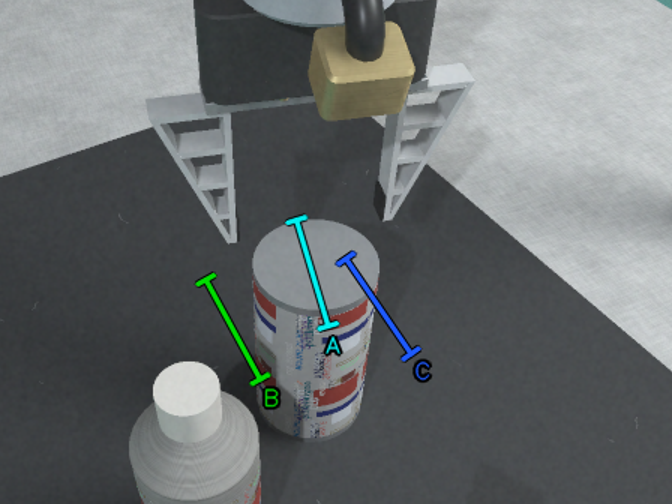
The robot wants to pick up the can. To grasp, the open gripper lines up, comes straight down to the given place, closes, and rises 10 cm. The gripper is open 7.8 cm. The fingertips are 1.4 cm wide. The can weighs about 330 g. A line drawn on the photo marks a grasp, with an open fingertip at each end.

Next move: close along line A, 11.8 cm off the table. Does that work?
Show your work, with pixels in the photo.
Open fingertips: [296, 220] and [328, 326]
Way in: clear.
The fingers overlap it by 0.4 cm from their tips.
Width at the pads: 6.5 cm
Once gripped, the pads press on it head-on.
Weight: about 330 g
Center of mass: [312, 336], 0.3 cm horizontally from the middle of where it's gripped
The pads can hold that.
Answer: Yes
